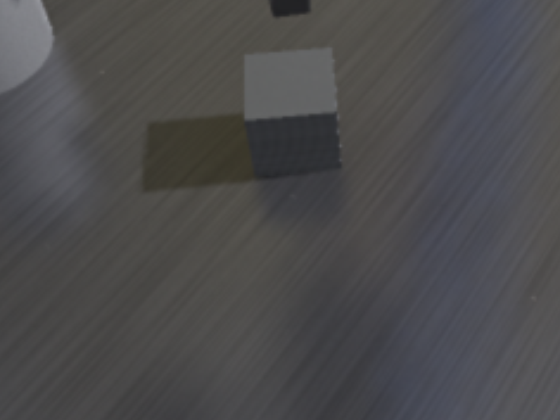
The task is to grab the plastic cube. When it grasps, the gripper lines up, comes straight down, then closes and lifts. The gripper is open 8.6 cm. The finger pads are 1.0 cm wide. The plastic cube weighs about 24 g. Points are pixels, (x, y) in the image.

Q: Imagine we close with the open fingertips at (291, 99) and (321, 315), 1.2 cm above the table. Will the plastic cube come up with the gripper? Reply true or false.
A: false
